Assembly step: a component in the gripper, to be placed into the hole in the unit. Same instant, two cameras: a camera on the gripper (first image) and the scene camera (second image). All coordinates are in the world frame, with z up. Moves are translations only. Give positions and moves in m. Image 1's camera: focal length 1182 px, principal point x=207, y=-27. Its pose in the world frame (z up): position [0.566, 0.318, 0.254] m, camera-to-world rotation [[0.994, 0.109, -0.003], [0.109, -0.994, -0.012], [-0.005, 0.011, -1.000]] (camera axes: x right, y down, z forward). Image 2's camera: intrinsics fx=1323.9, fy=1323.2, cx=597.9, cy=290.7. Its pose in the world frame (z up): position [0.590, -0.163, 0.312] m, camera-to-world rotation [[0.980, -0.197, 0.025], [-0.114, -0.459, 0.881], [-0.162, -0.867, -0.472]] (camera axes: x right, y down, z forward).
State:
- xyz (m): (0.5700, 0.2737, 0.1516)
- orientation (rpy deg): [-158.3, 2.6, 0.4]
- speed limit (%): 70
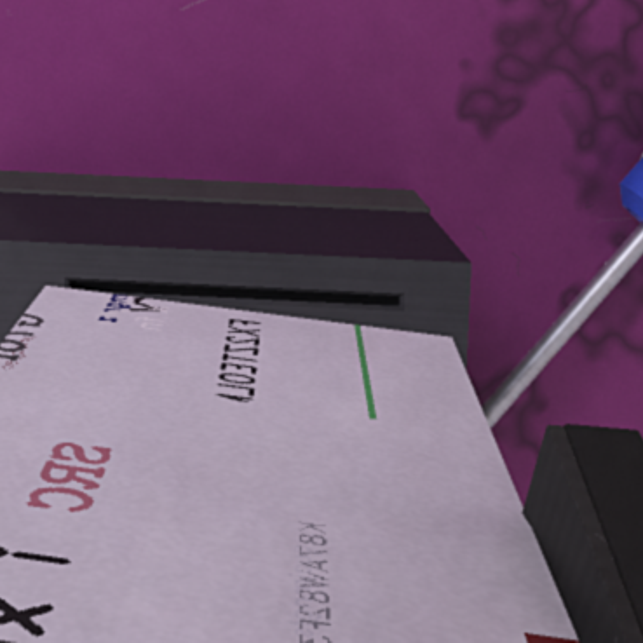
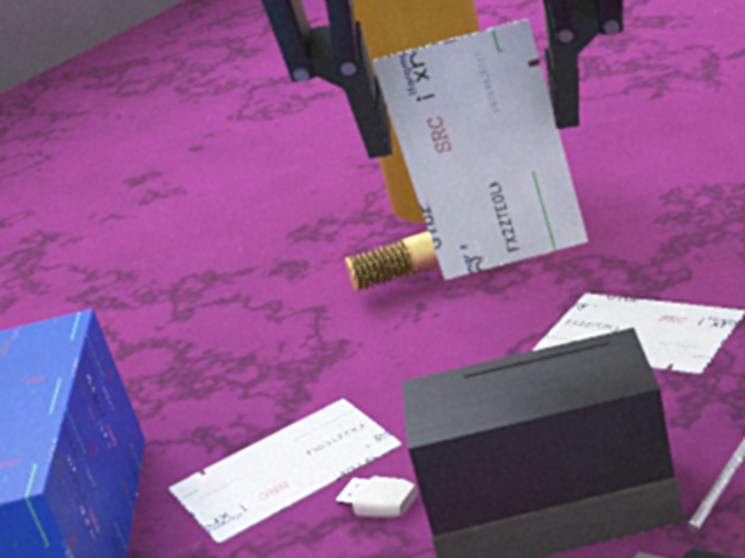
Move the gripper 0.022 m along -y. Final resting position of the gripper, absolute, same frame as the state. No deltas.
(0.5700, 0.2517, 0.1516)
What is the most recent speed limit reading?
70%
